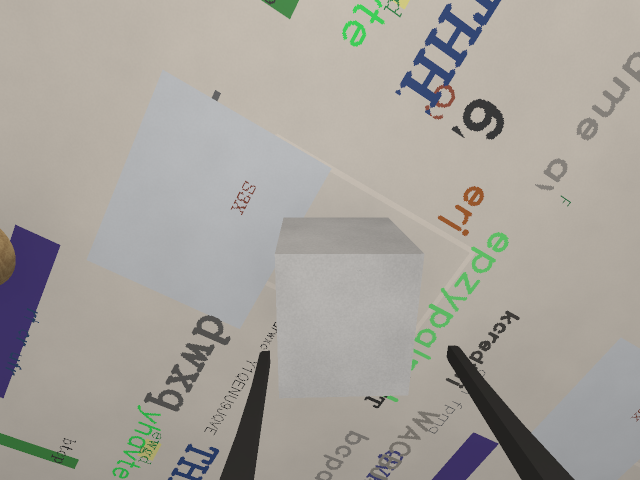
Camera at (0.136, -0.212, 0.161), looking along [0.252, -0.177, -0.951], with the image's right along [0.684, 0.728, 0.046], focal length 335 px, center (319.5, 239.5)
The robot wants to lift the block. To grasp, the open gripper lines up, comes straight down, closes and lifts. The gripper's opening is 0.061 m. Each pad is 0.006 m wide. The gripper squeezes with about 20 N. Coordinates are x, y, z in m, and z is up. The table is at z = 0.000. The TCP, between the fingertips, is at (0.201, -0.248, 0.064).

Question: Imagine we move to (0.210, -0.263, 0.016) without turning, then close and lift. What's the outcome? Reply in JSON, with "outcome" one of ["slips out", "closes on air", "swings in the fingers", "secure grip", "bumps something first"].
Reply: {"outcome": "secure grip"}

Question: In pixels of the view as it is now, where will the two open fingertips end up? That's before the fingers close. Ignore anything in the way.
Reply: (272, 322) and (395, 319)

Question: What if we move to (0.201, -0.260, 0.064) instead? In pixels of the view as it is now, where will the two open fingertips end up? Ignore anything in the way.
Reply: (246, 376) and (421, 370)

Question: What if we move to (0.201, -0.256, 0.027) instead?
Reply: (265, 313) and (400, 310)

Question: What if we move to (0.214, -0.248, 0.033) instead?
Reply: (298, 329) and (436, 325)

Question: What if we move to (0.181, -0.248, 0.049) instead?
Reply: (235, 297) and (399, 293)
